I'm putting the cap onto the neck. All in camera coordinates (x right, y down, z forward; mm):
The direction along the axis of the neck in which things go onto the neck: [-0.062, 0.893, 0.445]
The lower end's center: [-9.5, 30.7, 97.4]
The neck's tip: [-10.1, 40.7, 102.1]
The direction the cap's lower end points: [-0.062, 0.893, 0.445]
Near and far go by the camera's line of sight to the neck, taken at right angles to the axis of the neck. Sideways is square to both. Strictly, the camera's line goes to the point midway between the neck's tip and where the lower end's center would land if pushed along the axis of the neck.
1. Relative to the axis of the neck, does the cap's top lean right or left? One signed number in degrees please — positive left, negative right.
0
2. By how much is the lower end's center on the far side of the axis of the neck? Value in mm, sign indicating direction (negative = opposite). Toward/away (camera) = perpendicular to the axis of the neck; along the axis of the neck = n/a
0.3
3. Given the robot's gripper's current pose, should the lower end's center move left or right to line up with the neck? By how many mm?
0.0 mm
